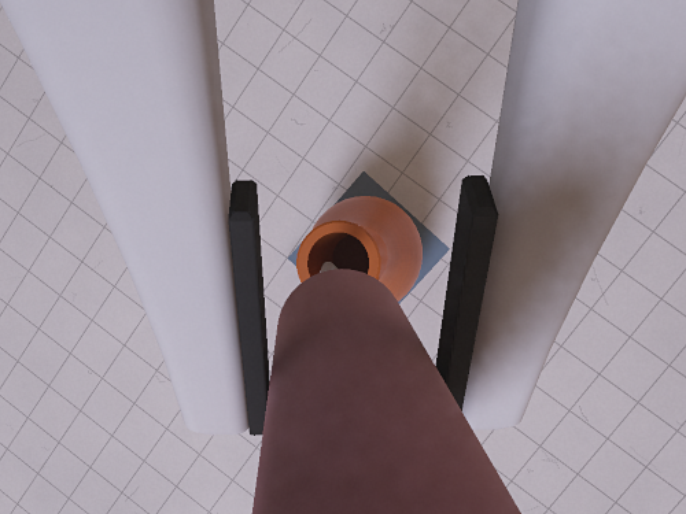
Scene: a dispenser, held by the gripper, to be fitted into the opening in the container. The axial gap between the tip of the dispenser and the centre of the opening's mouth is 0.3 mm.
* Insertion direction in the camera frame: [0.13, -0.15, 0.98]
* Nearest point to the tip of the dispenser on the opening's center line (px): (338, 263)
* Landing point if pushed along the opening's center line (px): (328, 267)
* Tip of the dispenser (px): (328, 267)
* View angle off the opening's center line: 5°
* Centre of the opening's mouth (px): (338, 263)
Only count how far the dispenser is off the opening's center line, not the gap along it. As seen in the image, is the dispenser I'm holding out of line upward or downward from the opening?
downward
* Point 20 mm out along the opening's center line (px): (326, 267)
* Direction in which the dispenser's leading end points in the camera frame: [0.00, -0.27, 0.96]
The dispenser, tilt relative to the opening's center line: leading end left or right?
Left
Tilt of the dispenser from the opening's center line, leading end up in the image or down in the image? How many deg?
Up, 7°
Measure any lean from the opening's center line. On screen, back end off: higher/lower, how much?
Lower, 7°
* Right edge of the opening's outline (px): (369, 263)
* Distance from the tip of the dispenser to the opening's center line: 1.9 mm
